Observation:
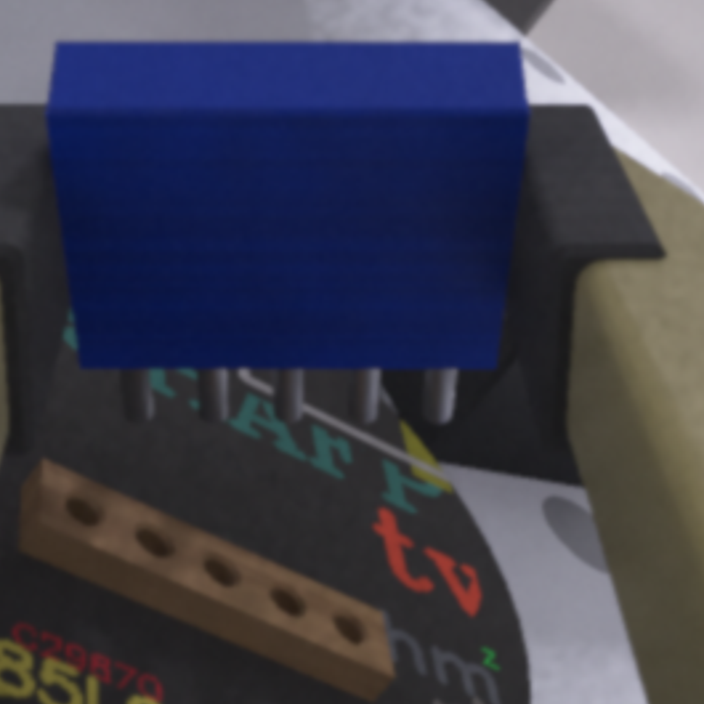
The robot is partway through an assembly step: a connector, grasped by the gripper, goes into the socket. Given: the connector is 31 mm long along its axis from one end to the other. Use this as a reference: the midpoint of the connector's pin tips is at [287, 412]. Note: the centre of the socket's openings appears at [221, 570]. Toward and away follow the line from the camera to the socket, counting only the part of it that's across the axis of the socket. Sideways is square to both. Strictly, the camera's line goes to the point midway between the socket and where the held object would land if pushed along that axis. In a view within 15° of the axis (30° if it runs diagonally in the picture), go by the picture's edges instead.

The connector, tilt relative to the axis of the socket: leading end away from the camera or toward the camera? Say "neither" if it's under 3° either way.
Away
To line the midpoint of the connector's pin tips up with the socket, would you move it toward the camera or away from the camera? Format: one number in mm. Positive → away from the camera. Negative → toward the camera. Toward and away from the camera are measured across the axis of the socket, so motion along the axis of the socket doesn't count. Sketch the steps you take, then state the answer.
Leading end at [287, 412], socket at [221, 570]
Gap along the axis ≈ 6.5 mm
Pushed straight in, it lands at [235, 476]
Its miss has a component of 80.6 px away from the camera
Scale that way ≈ 7.76 px/mm
Offset = 80.6 / 7.76 = 10.4 mm
=> -10.4
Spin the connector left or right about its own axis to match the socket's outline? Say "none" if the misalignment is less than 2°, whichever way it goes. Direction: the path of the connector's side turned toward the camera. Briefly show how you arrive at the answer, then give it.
Across its leading end, its midline runs from [124, 412] to [450, 412]
Matched to the socket, that would run from [124, 413] to [450, 411]
So it's rolled about 0°
=> none
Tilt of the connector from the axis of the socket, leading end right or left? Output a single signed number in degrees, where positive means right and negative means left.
22
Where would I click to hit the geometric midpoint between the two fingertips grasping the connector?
[287, 192]
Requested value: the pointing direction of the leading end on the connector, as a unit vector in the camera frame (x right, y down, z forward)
[0.00, 0.68, 0.73]
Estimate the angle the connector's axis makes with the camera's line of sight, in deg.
37
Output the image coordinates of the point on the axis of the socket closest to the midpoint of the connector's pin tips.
[278, 501]
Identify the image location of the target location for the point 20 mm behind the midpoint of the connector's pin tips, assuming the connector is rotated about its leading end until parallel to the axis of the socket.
[462, 193]
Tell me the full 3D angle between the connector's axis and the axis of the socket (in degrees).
39
